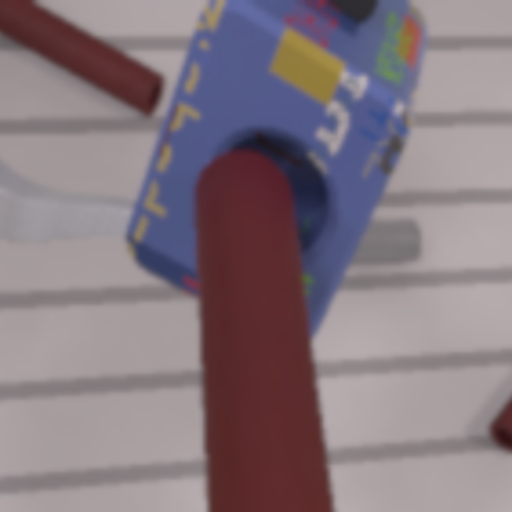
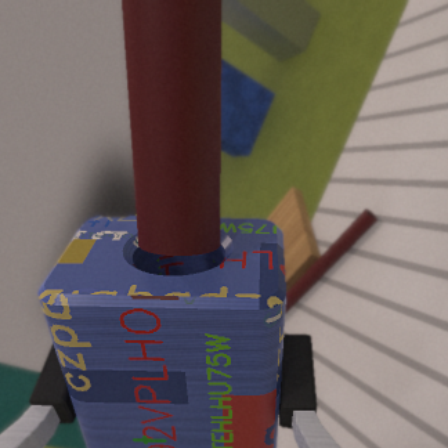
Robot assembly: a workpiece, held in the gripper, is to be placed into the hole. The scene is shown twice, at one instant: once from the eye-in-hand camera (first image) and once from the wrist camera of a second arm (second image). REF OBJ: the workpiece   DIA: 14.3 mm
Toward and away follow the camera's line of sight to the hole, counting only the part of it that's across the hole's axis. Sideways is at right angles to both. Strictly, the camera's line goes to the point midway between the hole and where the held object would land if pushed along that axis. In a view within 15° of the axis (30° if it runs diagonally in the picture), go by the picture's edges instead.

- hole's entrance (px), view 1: [270, 202]
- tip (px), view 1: [243, 201]
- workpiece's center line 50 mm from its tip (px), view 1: [261, 395]
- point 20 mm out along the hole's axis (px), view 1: [250, 253]
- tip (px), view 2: [179, 243]
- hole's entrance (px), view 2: [178, 247]
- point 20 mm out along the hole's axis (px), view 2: [168, 135]
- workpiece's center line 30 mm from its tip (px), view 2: [173, 47]
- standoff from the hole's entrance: 3 mm
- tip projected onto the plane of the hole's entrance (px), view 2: [181, 256]
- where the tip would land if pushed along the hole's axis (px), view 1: [246, 195]
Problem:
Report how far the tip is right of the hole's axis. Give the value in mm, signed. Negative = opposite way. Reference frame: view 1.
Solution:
-3
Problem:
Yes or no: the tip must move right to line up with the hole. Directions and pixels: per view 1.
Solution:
yes
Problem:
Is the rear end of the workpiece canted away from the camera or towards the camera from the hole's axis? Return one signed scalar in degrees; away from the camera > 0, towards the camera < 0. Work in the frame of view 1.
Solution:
+1
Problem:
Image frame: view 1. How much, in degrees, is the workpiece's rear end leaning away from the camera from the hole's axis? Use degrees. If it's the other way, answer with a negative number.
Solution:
+1
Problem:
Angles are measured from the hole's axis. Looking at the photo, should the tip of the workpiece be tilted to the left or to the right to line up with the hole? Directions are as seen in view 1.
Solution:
To the right.
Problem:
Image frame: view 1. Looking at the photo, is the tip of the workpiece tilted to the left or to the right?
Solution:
To the left.
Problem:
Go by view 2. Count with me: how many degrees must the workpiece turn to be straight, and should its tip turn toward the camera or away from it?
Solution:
12 degrees, away from the camera.
